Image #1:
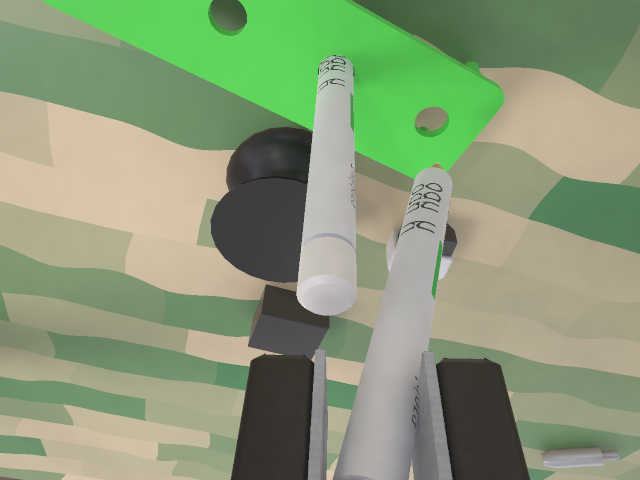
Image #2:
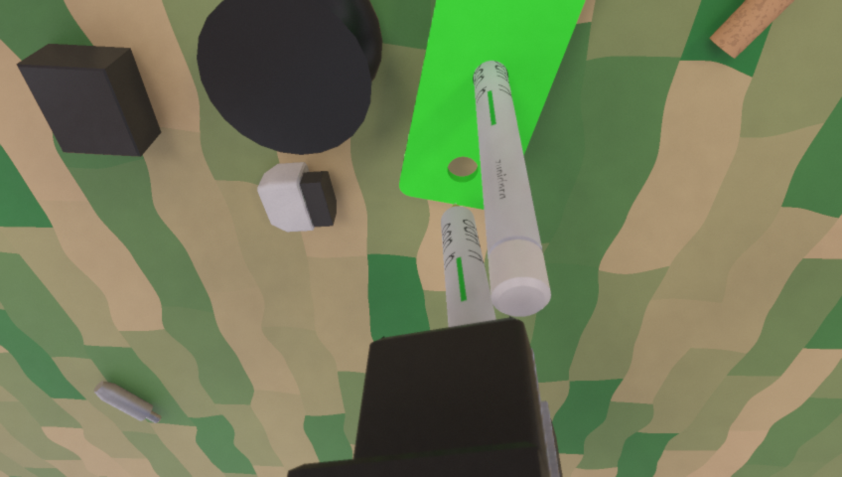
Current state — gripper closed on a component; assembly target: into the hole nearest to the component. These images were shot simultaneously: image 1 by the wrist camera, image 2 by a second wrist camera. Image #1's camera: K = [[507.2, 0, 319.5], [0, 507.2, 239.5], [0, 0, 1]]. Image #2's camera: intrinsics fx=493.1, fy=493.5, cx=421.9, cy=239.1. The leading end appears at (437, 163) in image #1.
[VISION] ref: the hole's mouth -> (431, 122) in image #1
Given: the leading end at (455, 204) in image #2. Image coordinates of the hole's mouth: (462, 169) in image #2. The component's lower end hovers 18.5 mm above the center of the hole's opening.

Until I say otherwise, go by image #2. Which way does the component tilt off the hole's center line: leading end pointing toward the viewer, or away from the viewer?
away

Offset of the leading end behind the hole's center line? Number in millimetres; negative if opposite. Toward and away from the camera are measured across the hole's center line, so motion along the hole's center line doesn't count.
0

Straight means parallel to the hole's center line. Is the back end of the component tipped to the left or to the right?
right

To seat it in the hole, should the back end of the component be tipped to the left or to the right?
left
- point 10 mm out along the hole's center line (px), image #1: (435, 139)
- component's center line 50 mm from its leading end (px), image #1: (414, 271)
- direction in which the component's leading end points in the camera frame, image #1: [0.27, -0.56, 0.78]
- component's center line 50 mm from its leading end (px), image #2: (468, 293)
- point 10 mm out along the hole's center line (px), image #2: (463, 187)
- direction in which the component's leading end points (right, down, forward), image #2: [0.00, -0.46, 0.89]
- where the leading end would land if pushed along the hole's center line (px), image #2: (454, 171)
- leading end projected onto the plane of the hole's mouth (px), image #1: (429, 129)

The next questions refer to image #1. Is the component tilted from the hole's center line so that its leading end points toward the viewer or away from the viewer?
away

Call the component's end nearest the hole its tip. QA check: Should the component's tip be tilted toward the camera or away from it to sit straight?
The tip should be tilted 11° toward the camera.
